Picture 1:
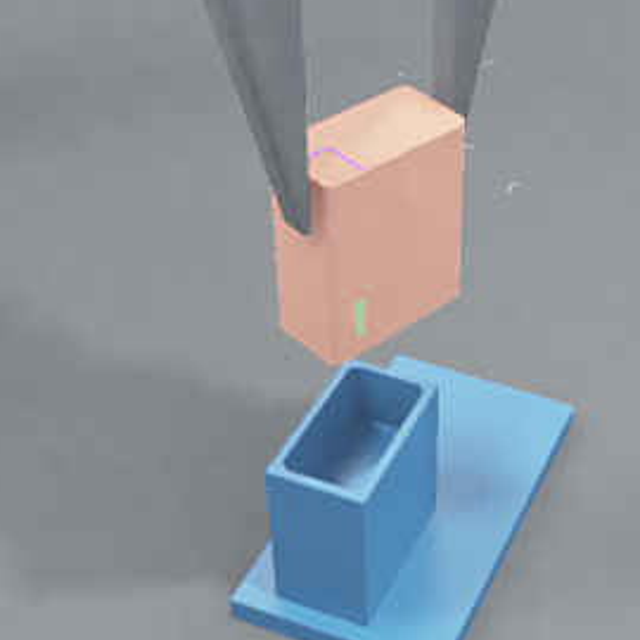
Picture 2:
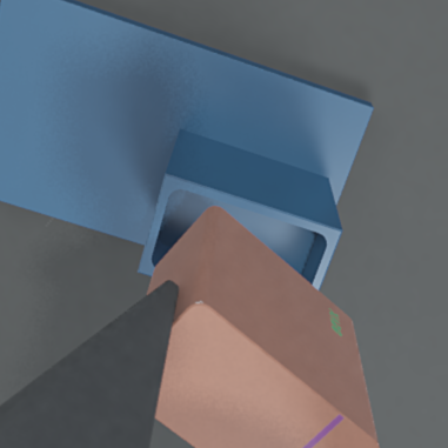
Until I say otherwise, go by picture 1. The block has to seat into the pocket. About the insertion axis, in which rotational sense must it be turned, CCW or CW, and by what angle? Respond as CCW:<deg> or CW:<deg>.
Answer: CCW:24

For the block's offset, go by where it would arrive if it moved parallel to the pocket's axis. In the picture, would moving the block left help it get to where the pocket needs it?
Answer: Yes

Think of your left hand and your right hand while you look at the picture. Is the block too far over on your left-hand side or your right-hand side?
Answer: It's too far over on the right-hand side.

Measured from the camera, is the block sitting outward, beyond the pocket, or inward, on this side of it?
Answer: Inward
